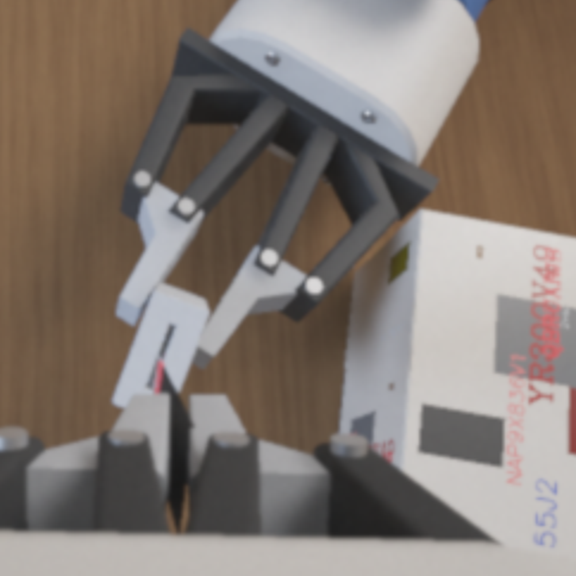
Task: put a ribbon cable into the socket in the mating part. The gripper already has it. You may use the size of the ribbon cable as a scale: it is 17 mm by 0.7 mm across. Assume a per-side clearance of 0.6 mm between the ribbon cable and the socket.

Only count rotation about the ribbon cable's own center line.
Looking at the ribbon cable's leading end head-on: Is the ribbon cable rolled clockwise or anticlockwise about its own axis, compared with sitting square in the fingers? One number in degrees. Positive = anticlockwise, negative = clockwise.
7
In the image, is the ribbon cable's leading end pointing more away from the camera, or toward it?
away
